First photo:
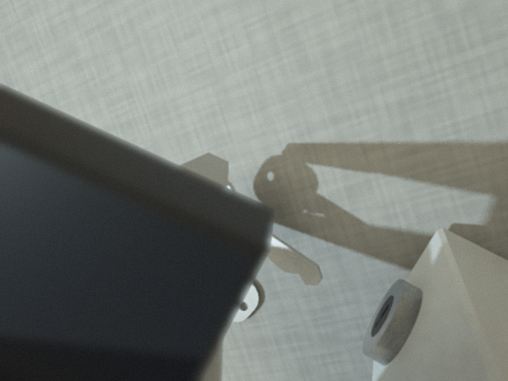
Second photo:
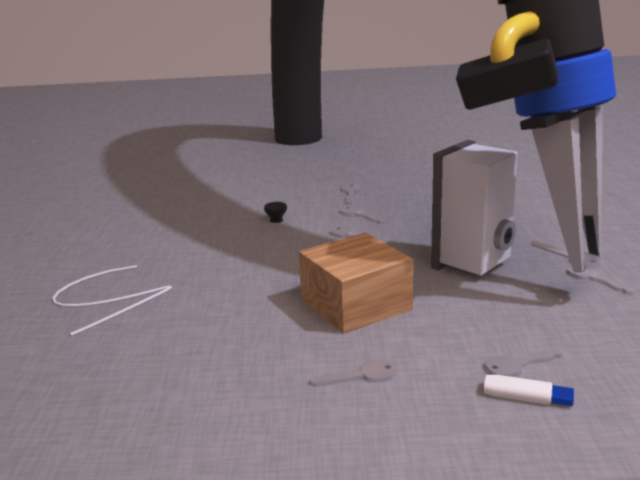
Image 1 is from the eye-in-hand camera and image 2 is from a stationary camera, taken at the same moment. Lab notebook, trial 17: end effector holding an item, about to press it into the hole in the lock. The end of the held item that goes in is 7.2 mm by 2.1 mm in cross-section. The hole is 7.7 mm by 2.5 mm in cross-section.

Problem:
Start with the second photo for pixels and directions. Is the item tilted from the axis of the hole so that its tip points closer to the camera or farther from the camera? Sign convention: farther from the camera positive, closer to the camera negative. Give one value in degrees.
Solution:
3.9
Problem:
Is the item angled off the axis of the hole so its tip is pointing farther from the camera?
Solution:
Yes
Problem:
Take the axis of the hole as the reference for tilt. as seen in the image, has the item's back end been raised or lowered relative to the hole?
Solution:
it's been lowered.
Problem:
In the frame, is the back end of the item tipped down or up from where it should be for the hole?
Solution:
down
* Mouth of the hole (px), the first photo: [382, 315]
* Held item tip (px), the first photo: [320, 281]
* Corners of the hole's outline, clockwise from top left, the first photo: [388, 303], [388, 307], [375, 328], [375, 324]
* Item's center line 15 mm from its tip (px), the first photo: [277, 252]
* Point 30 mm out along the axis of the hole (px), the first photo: [289, 264]
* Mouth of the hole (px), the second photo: [508, 235]
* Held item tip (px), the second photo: [531, 242]
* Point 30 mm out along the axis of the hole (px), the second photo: [544, 245]
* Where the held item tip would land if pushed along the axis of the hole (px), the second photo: [508, 235]
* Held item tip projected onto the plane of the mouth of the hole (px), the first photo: [382, 315]
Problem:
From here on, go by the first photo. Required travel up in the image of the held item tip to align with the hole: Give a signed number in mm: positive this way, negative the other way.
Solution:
-0.1
